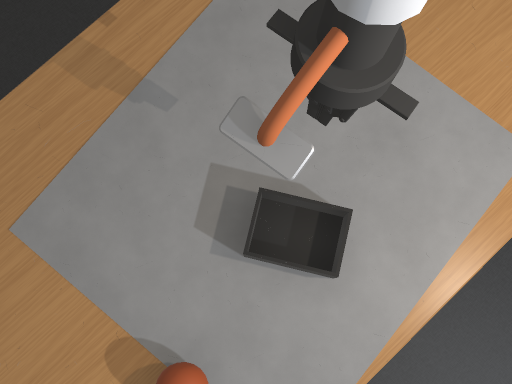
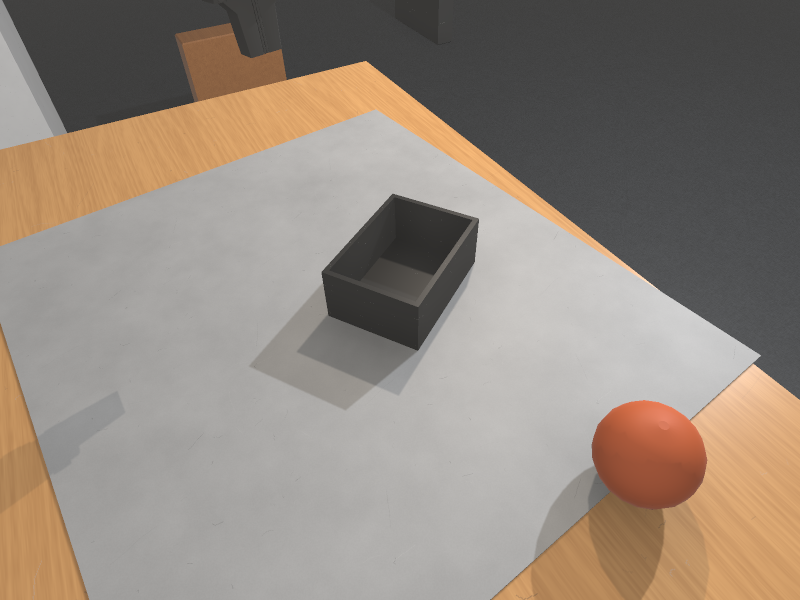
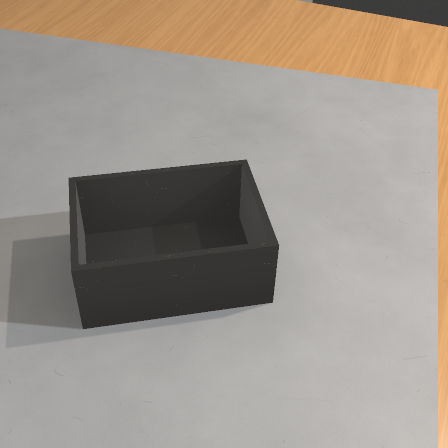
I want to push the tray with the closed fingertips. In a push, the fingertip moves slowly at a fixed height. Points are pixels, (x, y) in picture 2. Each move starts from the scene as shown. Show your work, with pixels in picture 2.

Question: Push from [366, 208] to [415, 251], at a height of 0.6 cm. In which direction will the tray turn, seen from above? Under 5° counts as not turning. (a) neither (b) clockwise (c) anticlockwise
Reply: Center of mass: [404, 271]
Looking along the push, its line passes 3.0 cm left of the center of mass.
Pushing on the left turns it clockwise.
Answer: b

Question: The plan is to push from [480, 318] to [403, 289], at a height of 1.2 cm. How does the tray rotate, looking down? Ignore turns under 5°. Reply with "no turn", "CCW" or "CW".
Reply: Center of mass: [404, 271]
Looking along the push, its line passes 1.2 cm left of the center of mass.
Pushing on the left turns it clockwise.
Answer: CW

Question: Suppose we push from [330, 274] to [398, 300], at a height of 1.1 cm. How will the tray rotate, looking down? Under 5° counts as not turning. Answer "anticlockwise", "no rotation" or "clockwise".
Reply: Center of mass: [404, 271]
Looking along the push, its line passes 2.4 cm right of the center of mass.
Pushing on the right turns it counterclockwise.
Answer: anticlockwise
